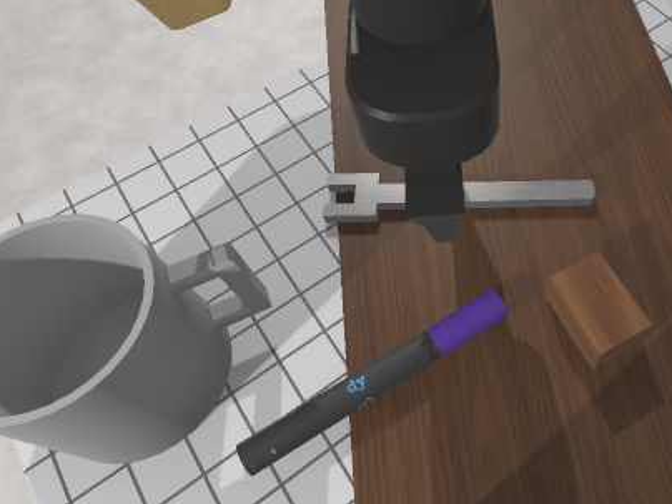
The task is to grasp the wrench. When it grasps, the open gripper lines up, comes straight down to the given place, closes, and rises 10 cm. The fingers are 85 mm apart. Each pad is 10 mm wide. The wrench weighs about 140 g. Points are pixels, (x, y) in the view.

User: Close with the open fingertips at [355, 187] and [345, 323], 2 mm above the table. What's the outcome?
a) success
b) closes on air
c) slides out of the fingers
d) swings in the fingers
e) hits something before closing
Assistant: e
